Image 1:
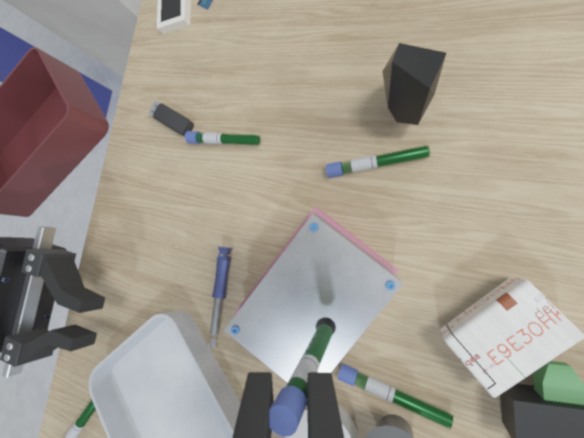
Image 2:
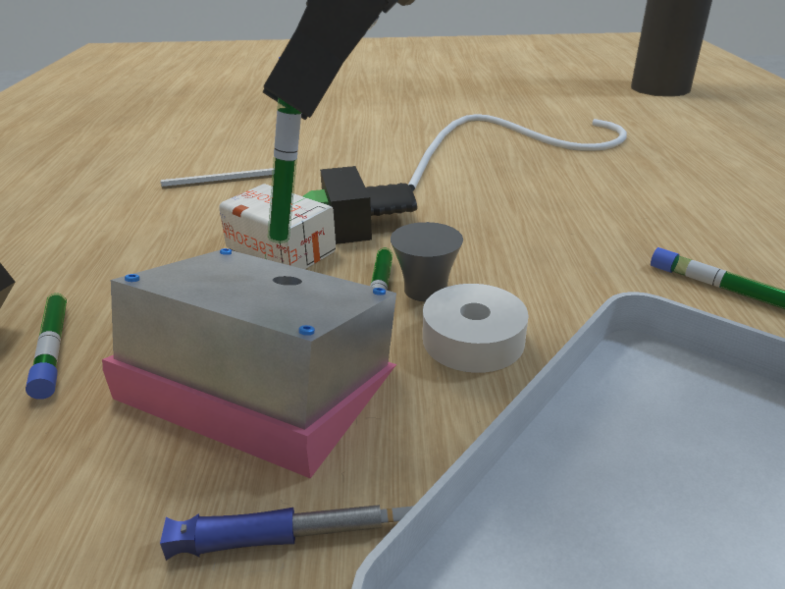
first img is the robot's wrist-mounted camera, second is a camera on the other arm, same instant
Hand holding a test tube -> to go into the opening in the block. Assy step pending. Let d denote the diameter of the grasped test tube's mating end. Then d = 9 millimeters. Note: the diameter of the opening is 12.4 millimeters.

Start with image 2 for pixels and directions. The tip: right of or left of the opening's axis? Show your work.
Tip at (278, 239), opening at (287, 280)
Gap along the axis ≈ 17.8 mm
Pushed straight in, it lands at (276, 280)
Its miss has a component of 11.1 px left
Scale that way ≈ 2.41 px/mm
Offset = 11.1 / 2.41 = 4.6 mm
Answer: Left
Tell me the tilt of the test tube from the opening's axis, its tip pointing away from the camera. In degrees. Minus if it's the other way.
10
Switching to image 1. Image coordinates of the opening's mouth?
(325, 327)
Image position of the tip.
(324, 331)
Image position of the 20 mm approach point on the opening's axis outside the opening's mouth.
(324, 341)
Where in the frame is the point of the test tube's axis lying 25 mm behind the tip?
(314, 353)
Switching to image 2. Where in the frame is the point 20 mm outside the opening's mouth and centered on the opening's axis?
(290, 234)
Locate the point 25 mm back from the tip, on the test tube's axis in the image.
(283, 181)
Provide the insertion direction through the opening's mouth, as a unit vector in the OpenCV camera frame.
[-0.11, 0.94, 0.32]
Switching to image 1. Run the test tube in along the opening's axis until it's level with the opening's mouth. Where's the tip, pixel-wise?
(325, 319)
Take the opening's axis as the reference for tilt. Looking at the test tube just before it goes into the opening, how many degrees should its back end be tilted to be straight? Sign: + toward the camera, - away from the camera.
+2°
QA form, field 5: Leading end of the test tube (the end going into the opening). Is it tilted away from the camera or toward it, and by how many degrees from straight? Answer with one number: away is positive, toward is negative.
-2°
